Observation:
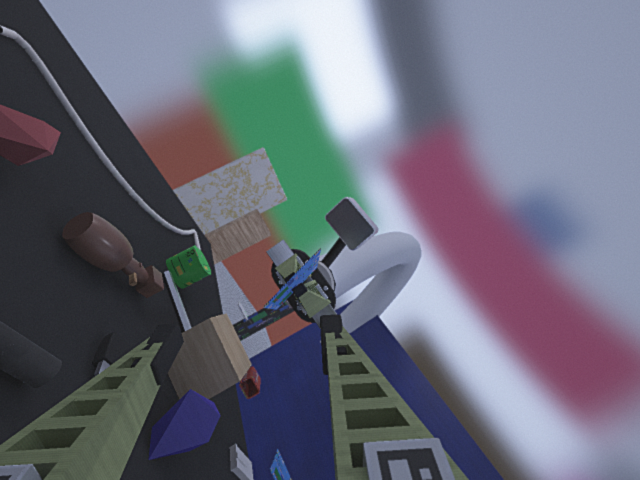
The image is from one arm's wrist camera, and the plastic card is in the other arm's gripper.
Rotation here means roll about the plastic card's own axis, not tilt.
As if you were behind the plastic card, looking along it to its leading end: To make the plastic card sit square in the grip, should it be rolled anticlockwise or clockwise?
anticlockwise
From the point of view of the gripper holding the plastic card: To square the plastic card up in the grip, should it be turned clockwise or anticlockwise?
anticlockwise
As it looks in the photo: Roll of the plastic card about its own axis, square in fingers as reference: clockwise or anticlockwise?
anticlockwise
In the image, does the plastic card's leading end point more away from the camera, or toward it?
toward
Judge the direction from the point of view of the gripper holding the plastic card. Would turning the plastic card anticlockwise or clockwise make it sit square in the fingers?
anticlockwise
